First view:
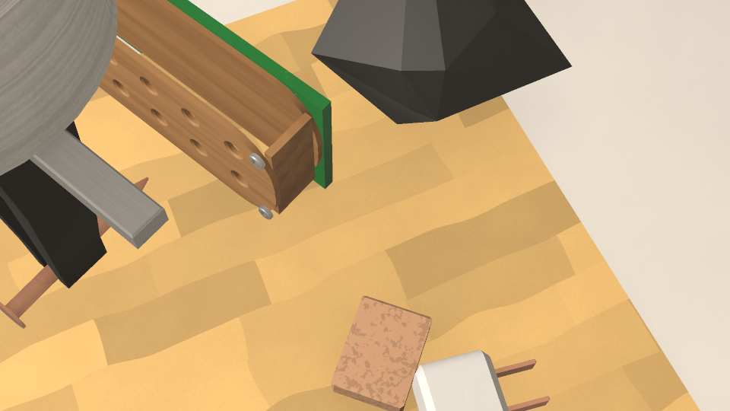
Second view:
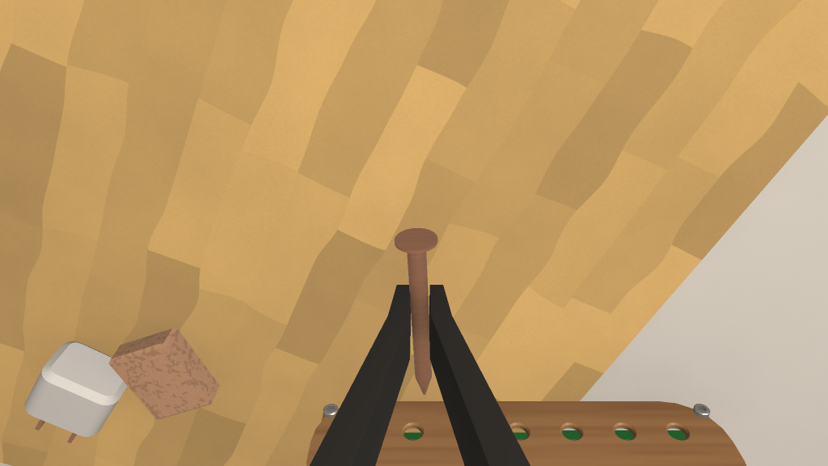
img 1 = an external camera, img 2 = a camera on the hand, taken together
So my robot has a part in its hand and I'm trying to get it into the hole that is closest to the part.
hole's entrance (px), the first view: (198, 147)
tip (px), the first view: (147, 177)
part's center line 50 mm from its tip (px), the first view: (41, 282)
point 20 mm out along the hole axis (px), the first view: (158, 185)
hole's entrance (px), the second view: (412, 431)
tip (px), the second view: (424, 393)
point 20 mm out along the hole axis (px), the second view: (412, 392)
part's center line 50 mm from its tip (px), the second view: (418, 278)
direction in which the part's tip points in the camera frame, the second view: [0.04, 0.86, 0.51]
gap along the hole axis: 20.6 mm
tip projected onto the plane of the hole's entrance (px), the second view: (424, 434)
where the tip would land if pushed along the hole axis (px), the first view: (189, 139)
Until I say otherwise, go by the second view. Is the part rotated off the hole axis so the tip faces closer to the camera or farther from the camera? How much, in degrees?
farther, 1°
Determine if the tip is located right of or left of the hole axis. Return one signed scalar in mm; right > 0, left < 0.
4.2
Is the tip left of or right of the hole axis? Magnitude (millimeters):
right, 4.2 mm
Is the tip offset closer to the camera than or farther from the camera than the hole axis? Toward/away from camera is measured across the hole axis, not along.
closer
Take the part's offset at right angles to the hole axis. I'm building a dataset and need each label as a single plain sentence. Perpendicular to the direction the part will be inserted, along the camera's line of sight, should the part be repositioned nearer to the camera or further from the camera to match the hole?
It should be repositioned further from the camera.
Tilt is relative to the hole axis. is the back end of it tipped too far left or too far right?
left
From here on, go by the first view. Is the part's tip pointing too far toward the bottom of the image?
No
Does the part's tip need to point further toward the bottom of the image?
Yes
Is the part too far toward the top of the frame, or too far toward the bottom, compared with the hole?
Too far toward the top
